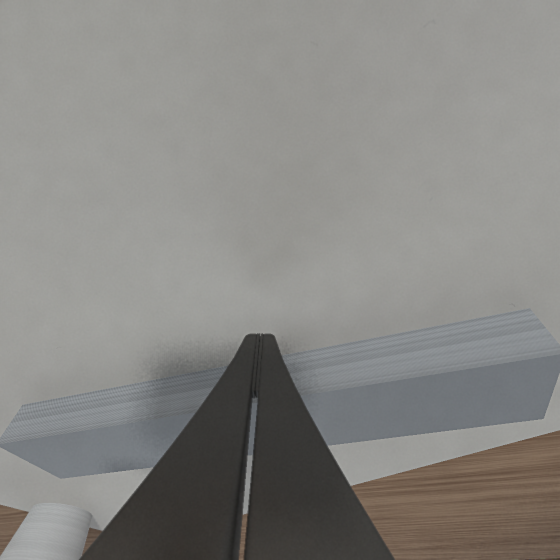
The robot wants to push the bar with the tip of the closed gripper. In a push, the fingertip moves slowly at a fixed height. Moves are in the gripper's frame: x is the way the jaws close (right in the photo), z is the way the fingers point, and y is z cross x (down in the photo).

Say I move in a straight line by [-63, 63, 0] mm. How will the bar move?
It slides, and turns counterclockwise by about 10° (seen from above).

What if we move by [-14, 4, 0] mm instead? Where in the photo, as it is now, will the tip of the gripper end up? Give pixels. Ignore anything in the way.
[221, 344]
